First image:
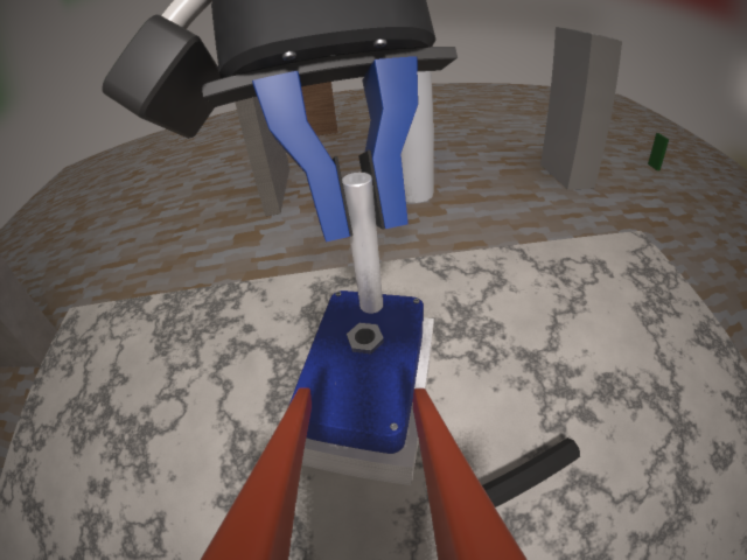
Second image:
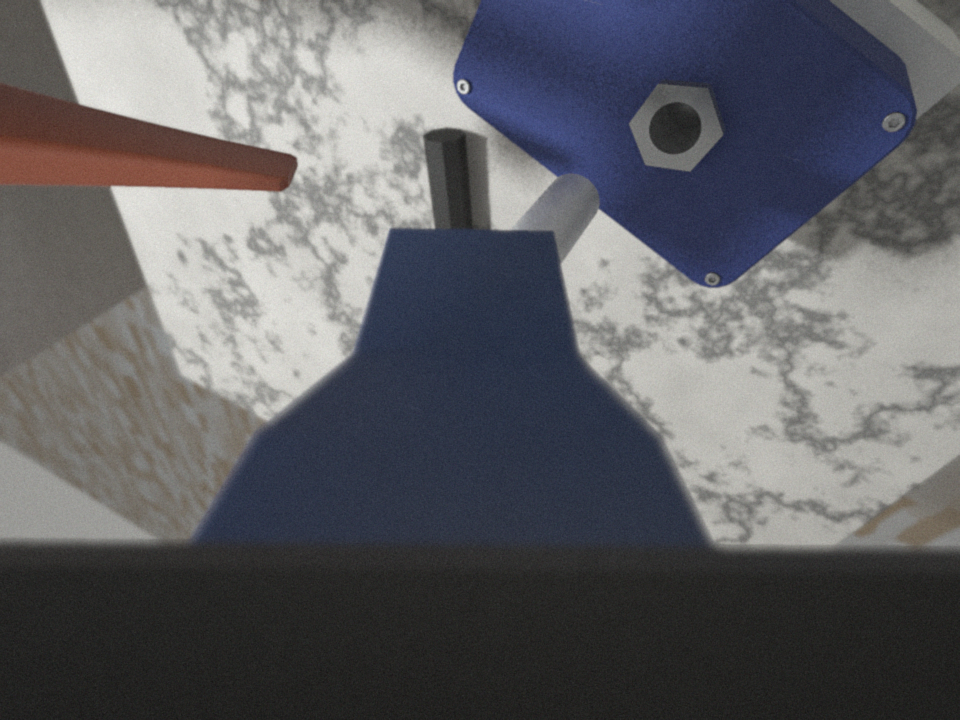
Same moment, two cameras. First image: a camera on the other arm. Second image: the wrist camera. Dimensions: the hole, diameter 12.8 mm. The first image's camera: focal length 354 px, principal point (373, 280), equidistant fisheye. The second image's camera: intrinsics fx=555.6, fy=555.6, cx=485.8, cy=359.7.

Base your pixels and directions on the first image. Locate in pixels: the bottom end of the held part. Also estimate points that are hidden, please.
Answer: (371, 304)

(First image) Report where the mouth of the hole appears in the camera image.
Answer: (364, 336)

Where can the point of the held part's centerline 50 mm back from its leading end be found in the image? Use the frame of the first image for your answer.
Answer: (361, 222)

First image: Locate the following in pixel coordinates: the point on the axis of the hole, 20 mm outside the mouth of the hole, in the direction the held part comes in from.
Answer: (361, 314)

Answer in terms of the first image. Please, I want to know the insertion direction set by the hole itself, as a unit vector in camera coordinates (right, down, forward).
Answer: [0.08, 0.73, 0.68]

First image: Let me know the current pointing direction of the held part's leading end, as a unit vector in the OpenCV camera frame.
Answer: [0.08, 0.73, 0.68]

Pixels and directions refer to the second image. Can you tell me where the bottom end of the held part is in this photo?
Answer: (573, 200)

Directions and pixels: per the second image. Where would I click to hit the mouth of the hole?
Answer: (674, 129)

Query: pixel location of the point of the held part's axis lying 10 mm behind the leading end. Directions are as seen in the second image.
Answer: (556, 220)

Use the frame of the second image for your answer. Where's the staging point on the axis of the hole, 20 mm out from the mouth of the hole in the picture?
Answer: (656, 158)

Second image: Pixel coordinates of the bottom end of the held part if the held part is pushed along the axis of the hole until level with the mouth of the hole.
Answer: (622, 137)

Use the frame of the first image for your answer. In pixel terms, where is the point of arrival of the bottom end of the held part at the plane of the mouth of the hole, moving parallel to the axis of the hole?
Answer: (377, 350)

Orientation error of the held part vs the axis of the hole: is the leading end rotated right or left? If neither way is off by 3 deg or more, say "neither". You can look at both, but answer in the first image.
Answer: neither

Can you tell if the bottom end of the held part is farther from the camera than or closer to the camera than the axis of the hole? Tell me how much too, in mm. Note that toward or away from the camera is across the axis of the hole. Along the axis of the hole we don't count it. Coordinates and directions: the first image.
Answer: closer, 12 mm

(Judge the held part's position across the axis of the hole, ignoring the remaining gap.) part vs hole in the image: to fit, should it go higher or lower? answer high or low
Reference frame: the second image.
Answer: high

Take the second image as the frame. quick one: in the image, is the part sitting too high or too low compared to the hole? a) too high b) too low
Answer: b

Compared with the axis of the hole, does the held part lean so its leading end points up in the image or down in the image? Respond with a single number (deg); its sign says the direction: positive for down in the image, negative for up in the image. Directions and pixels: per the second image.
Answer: 0
